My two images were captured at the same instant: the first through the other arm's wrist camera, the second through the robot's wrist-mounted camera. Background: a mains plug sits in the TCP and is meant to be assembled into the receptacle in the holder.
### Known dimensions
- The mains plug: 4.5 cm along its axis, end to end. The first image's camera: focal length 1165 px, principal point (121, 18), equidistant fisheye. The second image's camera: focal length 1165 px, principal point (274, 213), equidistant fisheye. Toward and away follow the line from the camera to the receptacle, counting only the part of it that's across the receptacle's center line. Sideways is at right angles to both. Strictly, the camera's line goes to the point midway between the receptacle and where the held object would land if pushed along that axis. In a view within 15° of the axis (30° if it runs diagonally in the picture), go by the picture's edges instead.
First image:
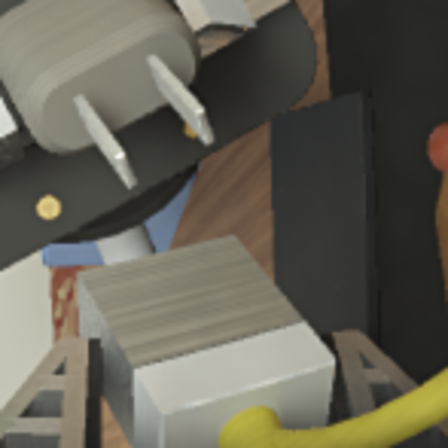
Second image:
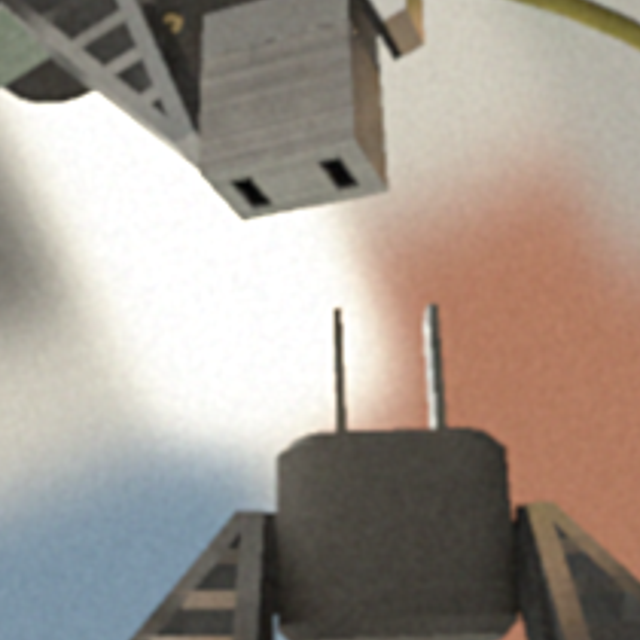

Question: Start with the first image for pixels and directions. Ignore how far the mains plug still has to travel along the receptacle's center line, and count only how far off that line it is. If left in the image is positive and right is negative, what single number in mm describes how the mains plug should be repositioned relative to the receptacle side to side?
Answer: +12.8 mm
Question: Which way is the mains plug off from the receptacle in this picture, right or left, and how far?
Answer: Right, 12.8 mm
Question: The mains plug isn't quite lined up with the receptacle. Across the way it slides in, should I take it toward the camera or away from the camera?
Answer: away
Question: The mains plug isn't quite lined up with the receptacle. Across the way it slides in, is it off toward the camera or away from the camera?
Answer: toward
